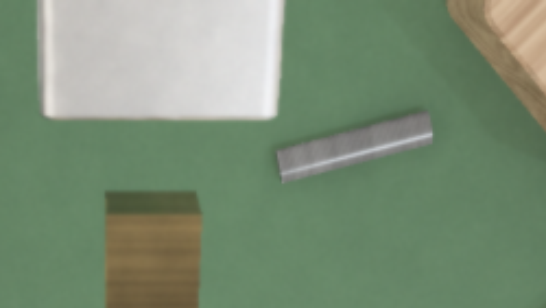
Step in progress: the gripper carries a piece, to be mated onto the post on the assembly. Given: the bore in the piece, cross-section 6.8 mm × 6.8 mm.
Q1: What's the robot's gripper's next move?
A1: It's lined up and straight, so slide it straight on.
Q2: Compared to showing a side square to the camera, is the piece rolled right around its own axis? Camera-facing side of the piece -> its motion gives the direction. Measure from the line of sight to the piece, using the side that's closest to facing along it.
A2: yes
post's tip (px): (152, 202)
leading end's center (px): (154, 97)
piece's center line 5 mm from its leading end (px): (155, 19)
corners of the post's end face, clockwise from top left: (105, 190), (195, 190), (202, 215), (106, 215)
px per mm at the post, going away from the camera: 3.7
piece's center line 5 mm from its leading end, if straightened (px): (156, 19)
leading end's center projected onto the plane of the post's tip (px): (152, 202)
